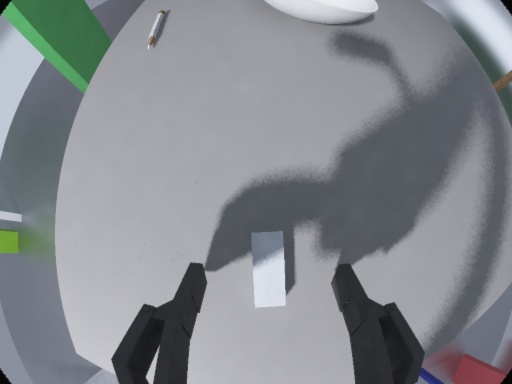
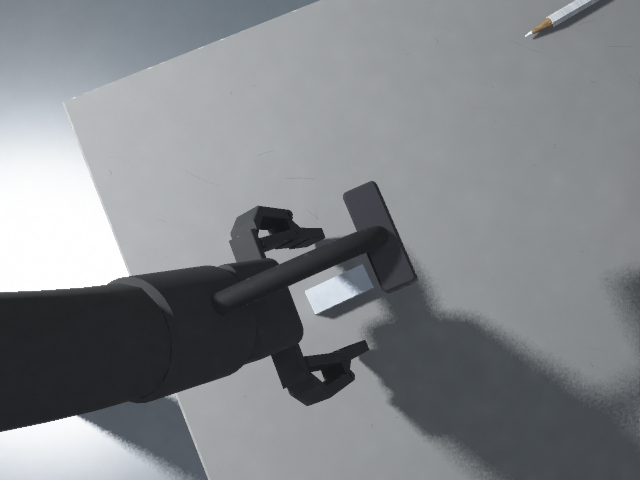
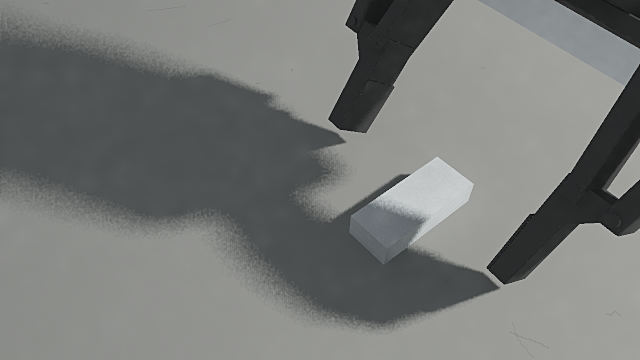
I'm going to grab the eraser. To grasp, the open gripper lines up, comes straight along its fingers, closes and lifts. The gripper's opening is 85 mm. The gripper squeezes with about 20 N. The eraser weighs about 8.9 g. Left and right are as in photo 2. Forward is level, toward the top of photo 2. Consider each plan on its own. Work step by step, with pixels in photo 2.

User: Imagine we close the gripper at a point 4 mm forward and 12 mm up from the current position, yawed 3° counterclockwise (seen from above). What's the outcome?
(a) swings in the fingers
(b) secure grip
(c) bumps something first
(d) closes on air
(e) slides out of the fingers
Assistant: Open fingertips: [313, 235] and [358, 336]
Their height above the table: 24 mm
Way in: clear.
Between the pads: nothing. They close 9 mm short of it.
Answer: d

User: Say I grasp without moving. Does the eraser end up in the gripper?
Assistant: Open fingertips: [316, 242] and [355, 343]
Their height above the table: 11 mm
Way in: clear.
The fingers overlap it by 6 mm from their tips.
Width at the pads: 20 mm
Once gripped, the pads press on it about 5° from head-on.
Weight: about 8.9 g
Center of mass: [339, 289]
The pads can hold that.
Answer: Yes

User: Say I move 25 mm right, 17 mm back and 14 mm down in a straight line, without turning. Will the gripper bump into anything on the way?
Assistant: Path of the gripper's tip: [335, 292] to [366, 315]
Height above the table: 11 mm to -2 mm
After 15 mm, a finger hits the table at [363, 367].
Answer: Yes.

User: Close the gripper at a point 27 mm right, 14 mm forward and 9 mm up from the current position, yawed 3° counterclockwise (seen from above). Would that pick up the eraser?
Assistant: Open fingertips: [349, 224] and [393, 324]
Their height above the table: 20 mm
Way in: clear.
Between the pads: nothing. They close 5 mm short of it.
Answer: No

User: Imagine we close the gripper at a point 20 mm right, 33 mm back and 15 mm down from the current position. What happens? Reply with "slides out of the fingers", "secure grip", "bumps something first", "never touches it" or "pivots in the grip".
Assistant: Open fingertips: [341, 286] and [380, 387]
Their height above the table: -3 mm
Way in: a finger hits the eraser at [313, 286].
Answer: bumps something first

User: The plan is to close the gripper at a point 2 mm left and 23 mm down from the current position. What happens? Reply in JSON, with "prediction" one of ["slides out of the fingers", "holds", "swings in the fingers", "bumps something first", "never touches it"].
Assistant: Open fingertips: [314, 247] and [351, 344]
Their height above the table: -11 mm
Way in: a finger hits the table at [333, 362].
Answer: {"prediction": "bumps something first"}
